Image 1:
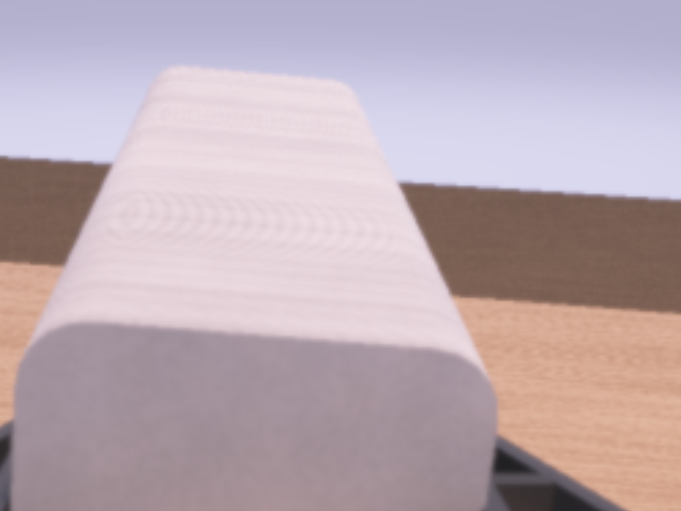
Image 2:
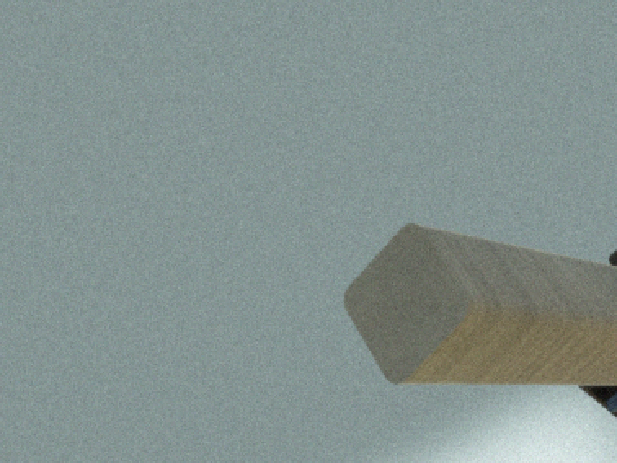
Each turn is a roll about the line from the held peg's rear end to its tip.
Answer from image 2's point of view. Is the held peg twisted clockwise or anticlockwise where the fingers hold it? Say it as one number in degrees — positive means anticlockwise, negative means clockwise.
4.4

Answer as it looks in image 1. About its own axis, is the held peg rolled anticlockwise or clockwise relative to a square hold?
clockwise

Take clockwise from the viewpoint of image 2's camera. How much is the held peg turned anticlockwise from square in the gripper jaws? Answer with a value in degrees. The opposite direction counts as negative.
4.4
